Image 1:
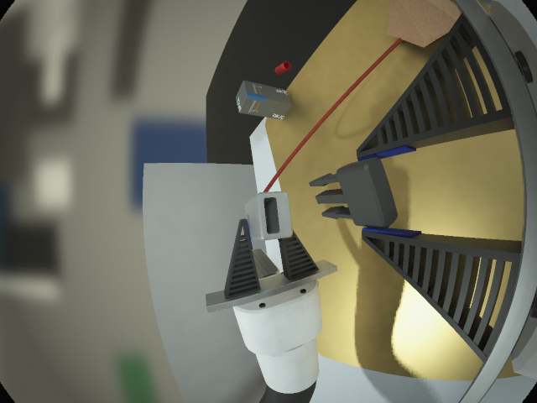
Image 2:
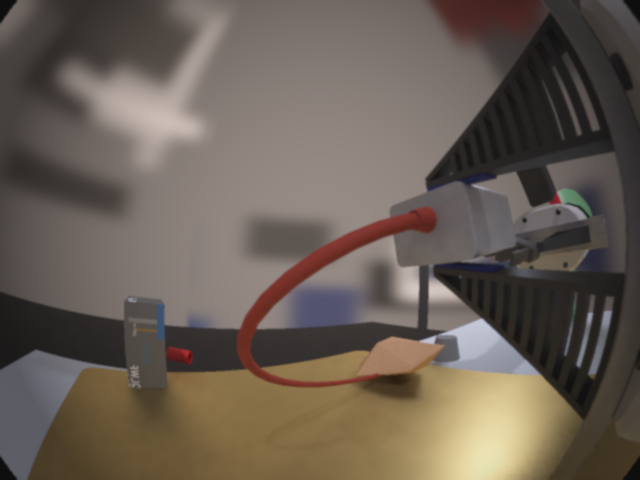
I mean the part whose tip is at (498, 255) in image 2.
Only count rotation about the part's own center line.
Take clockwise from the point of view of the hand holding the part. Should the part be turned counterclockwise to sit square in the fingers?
No
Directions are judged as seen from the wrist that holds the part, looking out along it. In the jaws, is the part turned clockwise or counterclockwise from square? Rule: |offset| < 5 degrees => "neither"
Counterclockwise
